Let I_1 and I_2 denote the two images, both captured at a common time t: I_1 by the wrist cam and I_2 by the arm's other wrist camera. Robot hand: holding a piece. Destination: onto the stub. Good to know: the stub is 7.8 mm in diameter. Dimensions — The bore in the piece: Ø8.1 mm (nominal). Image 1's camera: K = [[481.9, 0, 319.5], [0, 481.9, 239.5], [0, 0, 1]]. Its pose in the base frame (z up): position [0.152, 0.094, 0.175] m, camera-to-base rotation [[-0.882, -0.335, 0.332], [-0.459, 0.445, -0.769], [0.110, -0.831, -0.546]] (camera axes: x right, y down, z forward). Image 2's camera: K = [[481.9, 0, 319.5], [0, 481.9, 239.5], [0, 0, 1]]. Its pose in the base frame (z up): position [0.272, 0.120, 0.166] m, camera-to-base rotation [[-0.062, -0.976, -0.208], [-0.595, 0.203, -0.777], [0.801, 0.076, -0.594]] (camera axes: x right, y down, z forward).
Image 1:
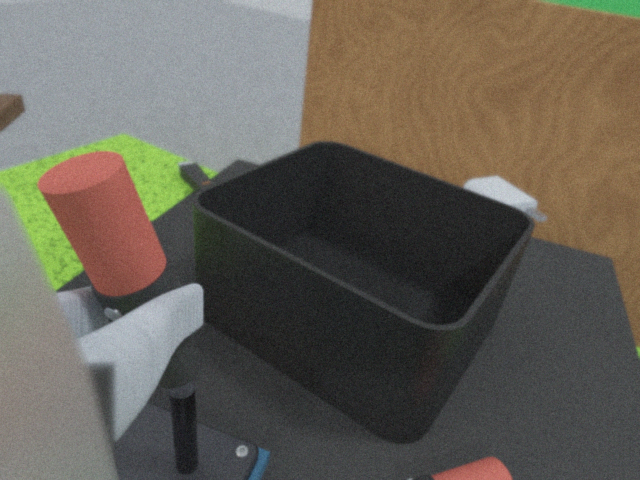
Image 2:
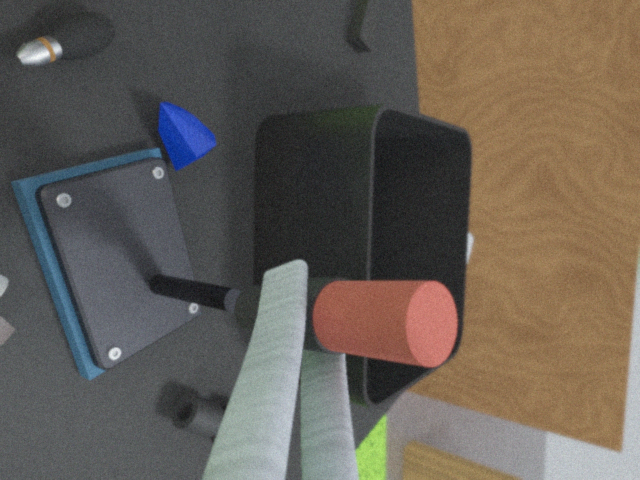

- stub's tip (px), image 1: [181, 388]
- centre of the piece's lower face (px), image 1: [178, 368]
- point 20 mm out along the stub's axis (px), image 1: [178, 341]
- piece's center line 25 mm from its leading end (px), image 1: [149, 308]
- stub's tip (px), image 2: [233, 300]
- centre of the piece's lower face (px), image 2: [254, 308]
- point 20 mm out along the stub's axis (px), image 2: [279, 310]
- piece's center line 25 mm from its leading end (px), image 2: [306, 313]
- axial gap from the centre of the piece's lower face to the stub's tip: 10.6 mm
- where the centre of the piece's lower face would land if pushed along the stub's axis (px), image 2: [230, 303]
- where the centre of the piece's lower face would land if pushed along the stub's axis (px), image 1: [180, 392]

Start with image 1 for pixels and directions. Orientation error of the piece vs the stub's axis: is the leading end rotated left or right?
right

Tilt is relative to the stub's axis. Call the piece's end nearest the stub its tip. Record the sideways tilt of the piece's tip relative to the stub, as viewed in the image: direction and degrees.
Right, 14°

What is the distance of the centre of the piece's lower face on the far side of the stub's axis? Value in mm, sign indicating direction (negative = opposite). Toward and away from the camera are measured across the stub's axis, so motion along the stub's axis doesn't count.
-1.4

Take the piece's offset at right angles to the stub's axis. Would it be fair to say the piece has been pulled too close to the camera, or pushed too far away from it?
pulled

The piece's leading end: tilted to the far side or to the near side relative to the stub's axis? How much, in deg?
0 deg

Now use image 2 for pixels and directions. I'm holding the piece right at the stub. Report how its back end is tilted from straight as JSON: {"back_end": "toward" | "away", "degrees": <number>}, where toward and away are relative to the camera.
{"back_end": "toward", "degrees": 14}

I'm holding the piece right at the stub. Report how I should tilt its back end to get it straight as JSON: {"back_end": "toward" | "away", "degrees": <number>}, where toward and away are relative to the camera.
{"back_end": "away", "degrees": 14}

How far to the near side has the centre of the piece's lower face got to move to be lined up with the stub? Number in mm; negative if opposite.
-1.0

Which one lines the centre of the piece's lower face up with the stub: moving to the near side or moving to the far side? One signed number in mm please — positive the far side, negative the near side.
1.0
